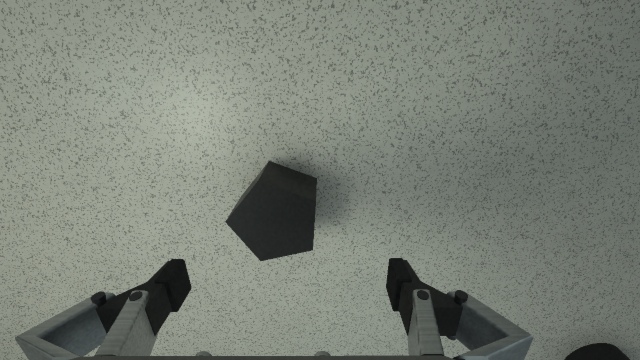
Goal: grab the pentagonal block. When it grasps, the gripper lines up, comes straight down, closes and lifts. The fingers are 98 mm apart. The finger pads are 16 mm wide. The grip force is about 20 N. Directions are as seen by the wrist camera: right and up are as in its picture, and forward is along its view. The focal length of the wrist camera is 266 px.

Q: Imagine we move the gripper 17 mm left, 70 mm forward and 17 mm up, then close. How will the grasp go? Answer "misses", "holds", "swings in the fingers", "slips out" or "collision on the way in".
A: holds
